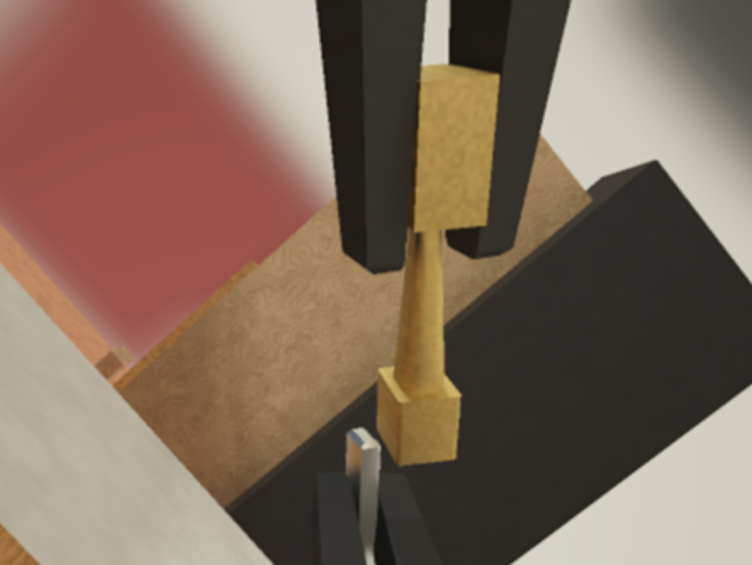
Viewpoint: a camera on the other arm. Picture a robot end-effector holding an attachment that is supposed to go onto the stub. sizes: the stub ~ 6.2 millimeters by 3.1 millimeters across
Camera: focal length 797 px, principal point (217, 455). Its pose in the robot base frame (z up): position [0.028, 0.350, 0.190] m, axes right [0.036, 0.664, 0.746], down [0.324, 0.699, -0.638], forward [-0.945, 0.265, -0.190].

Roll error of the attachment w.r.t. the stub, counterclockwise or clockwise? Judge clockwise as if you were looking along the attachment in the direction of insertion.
Clockwise
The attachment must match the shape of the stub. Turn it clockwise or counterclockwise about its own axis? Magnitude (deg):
Counterclockwise, 8.4 deg
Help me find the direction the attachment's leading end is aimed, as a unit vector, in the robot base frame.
[-0.19, 0.79, -0.59]
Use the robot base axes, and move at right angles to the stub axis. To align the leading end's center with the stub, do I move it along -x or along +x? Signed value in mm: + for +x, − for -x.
-5.3
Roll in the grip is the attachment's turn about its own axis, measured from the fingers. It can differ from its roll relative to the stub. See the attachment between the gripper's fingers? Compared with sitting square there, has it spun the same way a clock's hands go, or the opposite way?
It has spun the same way as a clock's hands, by 8.4°.
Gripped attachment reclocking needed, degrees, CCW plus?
+8.4°
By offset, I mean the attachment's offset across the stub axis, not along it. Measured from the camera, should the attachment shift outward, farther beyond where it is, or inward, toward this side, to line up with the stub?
Outward
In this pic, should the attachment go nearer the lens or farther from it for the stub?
Farther
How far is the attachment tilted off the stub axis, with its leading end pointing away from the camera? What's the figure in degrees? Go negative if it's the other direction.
+3.7
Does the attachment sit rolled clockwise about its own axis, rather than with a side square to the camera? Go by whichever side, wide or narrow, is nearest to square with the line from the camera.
No
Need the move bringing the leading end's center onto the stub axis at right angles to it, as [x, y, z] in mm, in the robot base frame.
[-5.3, -4.5, -4.6]
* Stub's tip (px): (363, 434)
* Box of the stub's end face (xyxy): [349, 426, 377, 443]
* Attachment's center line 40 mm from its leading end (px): (429, 157)
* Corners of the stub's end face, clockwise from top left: (349, 428), (363, 426), (377, 441), (363, 443)
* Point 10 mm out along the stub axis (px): (365, 373)
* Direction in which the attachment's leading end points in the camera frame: [0.08, 0.86, 0.50]
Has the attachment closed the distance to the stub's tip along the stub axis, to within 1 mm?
Yes
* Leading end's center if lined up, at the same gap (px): (363, 431)
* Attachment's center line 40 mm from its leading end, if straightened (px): (433, 154)
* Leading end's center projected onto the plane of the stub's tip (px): (414, 447)
